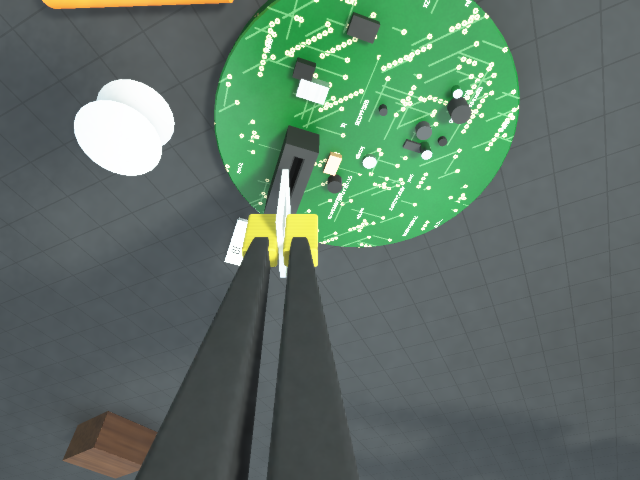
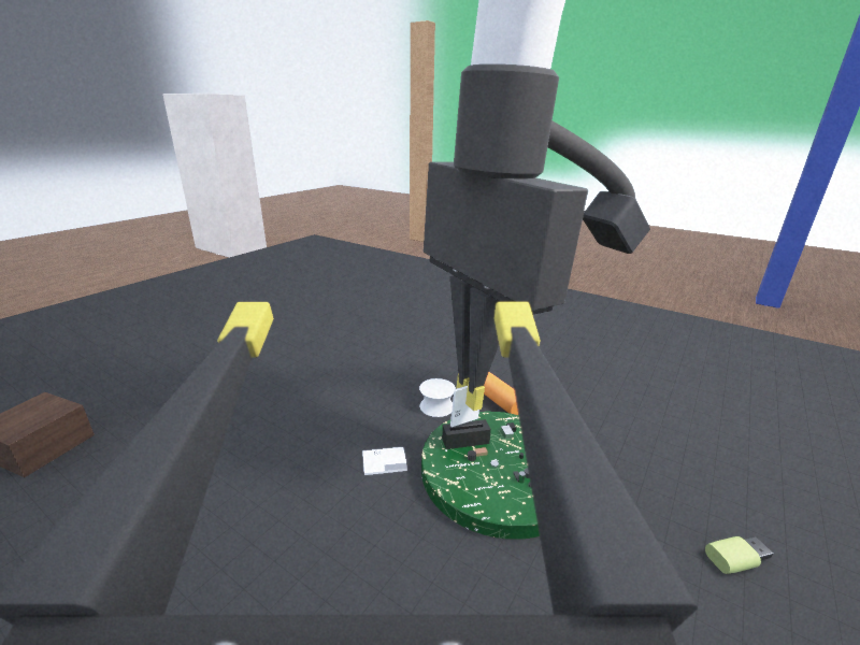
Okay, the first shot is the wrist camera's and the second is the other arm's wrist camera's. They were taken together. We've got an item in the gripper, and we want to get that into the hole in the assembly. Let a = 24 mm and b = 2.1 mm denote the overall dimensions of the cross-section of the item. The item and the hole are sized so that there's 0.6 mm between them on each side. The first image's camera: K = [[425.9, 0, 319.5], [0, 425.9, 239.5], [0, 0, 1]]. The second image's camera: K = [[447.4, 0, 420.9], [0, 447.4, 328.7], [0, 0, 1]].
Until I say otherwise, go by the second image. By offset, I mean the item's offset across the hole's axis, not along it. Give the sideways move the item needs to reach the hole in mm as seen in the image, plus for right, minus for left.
+2.0 mm

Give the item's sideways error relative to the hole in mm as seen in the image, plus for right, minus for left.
-2.0 mm
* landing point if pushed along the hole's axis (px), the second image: (463, 427)
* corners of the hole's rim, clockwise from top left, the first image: (294, 157), (303, 160), (285, 210), (277, 208)
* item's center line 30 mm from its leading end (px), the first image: (281, 248)
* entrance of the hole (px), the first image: (289, 185)
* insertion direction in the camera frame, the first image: [0.02, -0.68, 0.74]
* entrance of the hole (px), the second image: (466, 427)
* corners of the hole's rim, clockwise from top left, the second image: (450, 427), (481, 423), (483, 426), (451, 430)
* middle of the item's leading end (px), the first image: (287, 196)
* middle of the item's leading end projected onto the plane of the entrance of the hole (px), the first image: (287, 189)

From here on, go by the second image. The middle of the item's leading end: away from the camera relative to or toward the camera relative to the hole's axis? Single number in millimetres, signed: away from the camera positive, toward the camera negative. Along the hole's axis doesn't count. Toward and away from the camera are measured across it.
-0.5

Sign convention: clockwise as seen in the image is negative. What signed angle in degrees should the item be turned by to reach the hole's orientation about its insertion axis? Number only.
-18

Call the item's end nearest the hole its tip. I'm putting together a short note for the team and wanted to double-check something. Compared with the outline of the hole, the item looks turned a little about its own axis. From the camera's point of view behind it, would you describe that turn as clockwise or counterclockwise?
Counterclockwise
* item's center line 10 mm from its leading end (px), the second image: (465, 411)
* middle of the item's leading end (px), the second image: (464, 422)
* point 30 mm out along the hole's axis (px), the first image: (283, 237)
